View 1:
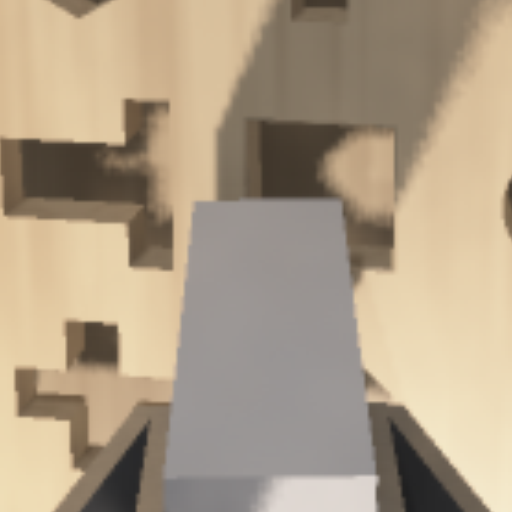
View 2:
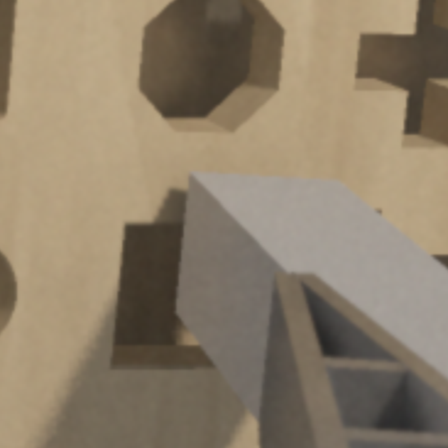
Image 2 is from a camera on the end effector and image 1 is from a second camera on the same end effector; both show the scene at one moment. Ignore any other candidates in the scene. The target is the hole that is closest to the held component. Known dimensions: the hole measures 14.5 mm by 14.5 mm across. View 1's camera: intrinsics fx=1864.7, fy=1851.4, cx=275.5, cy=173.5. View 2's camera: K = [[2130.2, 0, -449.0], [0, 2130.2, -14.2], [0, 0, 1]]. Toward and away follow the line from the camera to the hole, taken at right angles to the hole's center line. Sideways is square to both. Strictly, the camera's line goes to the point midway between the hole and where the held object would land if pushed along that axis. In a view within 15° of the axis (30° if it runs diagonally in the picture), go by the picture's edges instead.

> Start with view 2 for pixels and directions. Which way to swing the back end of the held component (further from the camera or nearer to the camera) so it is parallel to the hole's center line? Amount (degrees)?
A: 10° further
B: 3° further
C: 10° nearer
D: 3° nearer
A

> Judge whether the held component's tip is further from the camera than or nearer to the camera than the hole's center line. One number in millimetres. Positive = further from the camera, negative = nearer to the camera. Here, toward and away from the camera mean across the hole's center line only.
1

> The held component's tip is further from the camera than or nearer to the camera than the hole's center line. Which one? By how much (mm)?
further, 1 mm

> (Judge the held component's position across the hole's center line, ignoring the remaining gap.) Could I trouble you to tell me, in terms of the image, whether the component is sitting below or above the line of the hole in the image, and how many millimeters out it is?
Above, 8 mm
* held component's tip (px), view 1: (268, 268)
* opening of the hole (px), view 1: (319, 195)
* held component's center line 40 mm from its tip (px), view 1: (269, 452)
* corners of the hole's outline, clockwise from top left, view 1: (246, 121), (394, 129), (392, 269), (248, 260)
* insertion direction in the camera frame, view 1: [0.20, -0.30, 0.93]
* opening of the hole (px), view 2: (188, 295)
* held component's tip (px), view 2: (256, 246)
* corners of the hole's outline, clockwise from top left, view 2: (125, 224), (264, 225), (249, 365), (112, 366)
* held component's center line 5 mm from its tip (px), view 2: (270, 261)
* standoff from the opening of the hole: 4 mm
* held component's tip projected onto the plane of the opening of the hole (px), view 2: (235, 234)
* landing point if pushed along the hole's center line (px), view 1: (277, 253)

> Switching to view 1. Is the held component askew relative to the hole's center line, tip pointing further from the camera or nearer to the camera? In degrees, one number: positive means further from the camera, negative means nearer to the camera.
6
